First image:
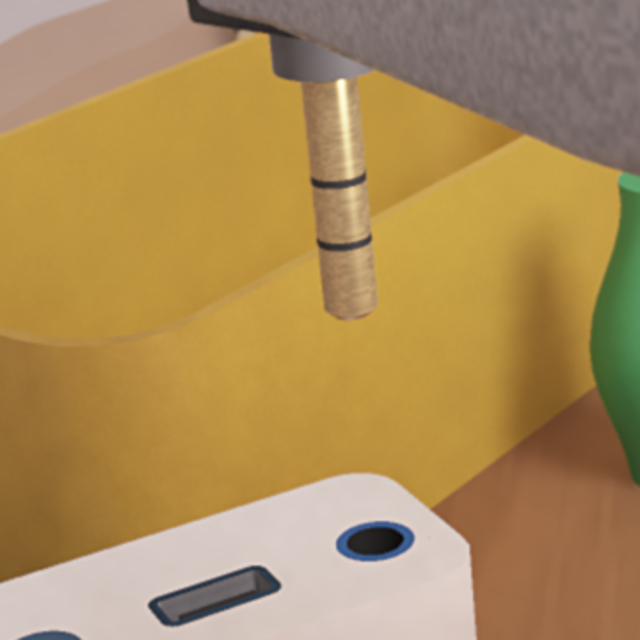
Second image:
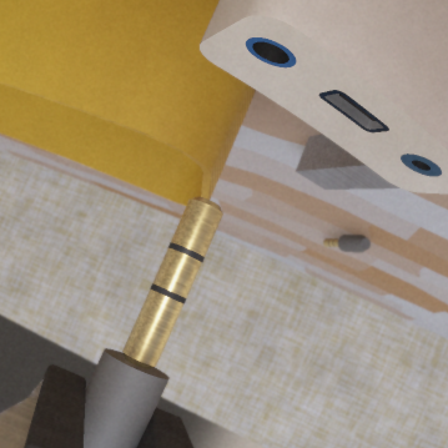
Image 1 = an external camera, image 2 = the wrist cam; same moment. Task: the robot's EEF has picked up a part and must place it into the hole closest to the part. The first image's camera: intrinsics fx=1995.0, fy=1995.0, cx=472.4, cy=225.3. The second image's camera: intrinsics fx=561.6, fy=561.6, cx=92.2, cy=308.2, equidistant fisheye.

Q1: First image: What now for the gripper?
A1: It's lined up and straight, so slide it straight in.
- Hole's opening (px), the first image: (375,541)
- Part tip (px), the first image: (351,312)
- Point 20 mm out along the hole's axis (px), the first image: (361,393)
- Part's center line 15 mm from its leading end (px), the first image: (339,192)
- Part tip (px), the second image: (208,201)
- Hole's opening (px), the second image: (270,52)
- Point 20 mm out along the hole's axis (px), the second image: (231,148)
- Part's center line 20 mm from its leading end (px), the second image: (161,309)
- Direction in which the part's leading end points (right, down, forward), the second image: [0.40, -0.91, -0.08]
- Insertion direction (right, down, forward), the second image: [0.40, -0.91, -0.08]
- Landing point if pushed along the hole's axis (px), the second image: (270,53)
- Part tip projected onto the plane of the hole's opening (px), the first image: (373,540)
